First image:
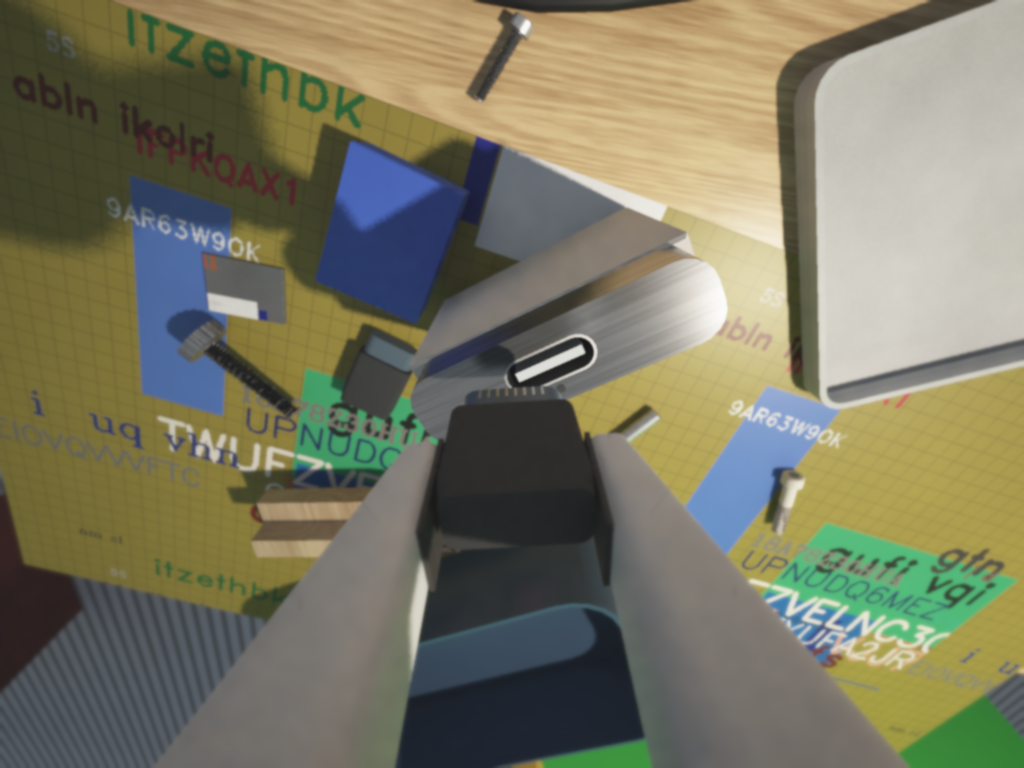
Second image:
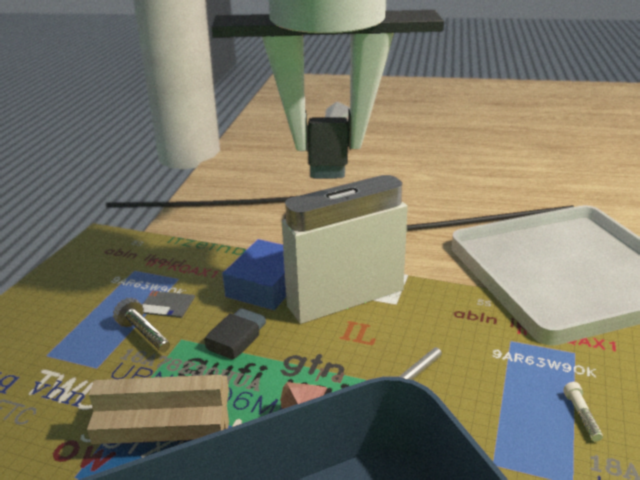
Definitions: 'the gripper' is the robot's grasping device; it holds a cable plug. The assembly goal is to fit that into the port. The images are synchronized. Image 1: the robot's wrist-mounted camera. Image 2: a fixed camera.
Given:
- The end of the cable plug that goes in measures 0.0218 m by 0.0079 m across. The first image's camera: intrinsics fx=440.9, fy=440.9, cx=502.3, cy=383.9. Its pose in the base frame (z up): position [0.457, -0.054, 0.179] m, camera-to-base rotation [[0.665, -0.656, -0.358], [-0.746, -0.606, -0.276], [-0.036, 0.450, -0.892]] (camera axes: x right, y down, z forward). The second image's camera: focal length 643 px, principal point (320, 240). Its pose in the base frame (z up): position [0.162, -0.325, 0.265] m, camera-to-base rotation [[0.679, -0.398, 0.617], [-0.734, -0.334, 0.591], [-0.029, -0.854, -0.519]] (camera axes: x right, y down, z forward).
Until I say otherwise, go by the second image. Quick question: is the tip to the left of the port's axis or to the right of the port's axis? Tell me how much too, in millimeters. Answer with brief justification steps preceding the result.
Tip at (327, 176), port at (342, 193)
Gap along the axis ≈ 13.4 mm
Pushed straight in, it lands at (327, 195)
Its miss has a component of 14.3 px to the left
Scale that way ≈ 1.61 px/mm
Offset = 14.3 / 1.61 = 8.9 mm
=> 8.9 mm left

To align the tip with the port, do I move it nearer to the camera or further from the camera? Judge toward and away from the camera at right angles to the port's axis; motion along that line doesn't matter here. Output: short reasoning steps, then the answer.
The second image: tip at (327, 176), port at (342, 193)
The first image: tip at (512, 403), port at (549, 365)
Let g be the gap along the axis, d the offset away from the second image's camera, and s the offset to the right in the second image
s ≈ -8.9 mm
In the second image it looks 10.3 mm out along the axis: 0.89 g + 0.46 d + 0.01 s = 10.3
In the first image it looks 7.1 mm out along the axis: 0.42 g - 0.9 d + 0.15 s = 7.1
Solving: g = 13.3 mm, d = -3.2 mm
=> Further

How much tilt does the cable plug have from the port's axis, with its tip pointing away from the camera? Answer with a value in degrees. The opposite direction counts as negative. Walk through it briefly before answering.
If it were straight, the cable plug would be seen about 64° from end-on
It's seen about 65° from end-on
Its rear end leans 65 - 64 = 1° further from the camera, so its tip points nearer to the camera
=> -1

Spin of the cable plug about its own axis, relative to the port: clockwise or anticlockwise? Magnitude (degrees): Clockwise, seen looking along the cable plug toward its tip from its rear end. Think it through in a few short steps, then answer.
Across its tip, its midline runs from (309, 176) to (344, 176)
Matched to the port, that would run from (311, 179) to (342, 173)
So it's rolled about 23° clockwise
=> 23° clockwise
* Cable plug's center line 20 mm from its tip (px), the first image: (514, 457)
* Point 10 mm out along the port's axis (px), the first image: (552, 383)
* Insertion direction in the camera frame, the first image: [0.04, -0.45, 0.89]
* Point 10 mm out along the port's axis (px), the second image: (341, 178)
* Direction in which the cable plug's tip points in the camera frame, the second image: [-0.01, 0.86, 0.50]
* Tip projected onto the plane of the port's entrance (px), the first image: (513, 377)

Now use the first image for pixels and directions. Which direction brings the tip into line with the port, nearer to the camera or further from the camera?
Nearer

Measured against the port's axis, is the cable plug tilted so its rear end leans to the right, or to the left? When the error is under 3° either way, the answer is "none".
none

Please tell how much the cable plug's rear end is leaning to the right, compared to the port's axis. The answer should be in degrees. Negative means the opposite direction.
2
